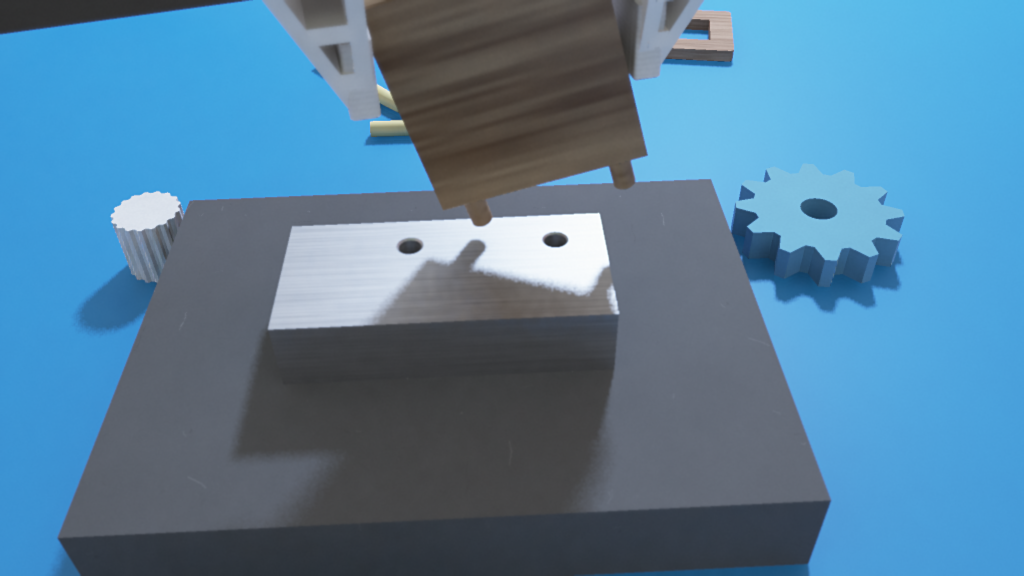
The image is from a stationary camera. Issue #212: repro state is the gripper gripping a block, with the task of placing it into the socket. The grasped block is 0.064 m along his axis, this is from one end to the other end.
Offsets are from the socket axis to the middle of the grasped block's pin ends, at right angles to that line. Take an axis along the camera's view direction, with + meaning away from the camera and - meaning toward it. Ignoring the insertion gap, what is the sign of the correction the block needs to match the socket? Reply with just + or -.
-
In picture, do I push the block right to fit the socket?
No
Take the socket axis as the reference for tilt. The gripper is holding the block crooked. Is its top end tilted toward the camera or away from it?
toward
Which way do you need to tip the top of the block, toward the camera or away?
away
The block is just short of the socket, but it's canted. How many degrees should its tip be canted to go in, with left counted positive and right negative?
+16°
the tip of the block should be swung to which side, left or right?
left
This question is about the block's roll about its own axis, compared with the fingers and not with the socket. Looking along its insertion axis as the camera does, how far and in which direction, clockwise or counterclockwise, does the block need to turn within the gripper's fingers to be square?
It needs to turn 12° counterclockwise in the fingers.
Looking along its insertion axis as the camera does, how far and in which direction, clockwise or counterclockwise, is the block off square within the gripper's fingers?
It's 12° clockwise off square in the fingers.
